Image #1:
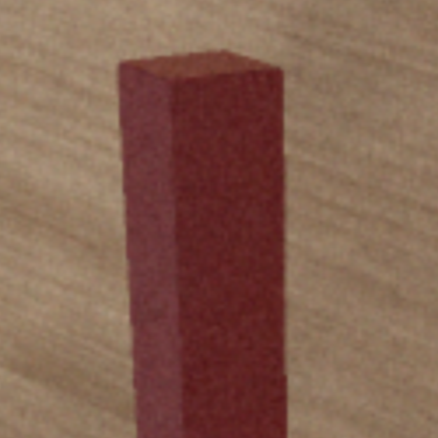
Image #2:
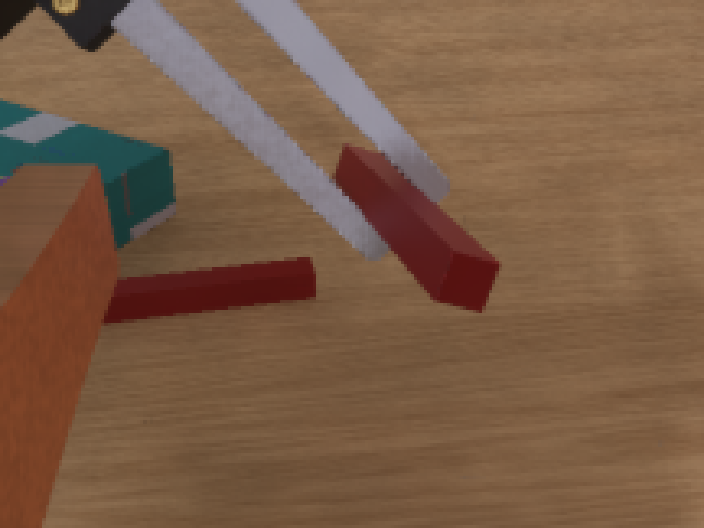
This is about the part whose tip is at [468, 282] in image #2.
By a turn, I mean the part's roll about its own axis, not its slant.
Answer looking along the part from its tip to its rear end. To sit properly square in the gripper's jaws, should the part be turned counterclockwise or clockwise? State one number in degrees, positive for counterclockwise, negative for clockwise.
-28.2
